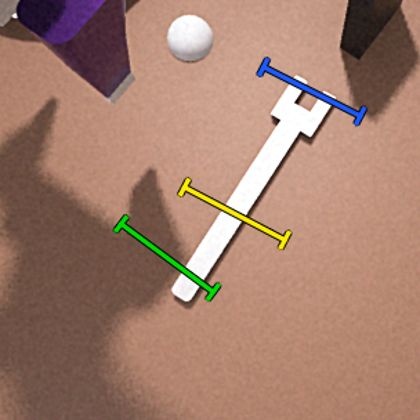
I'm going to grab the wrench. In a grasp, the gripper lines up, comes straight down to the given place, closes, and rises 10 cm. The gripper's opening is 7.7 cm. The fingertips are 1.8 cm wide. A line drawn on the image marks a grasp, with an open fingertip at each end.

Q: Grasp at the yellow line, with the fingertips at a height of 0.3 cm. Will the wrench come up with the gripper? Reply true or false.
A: true
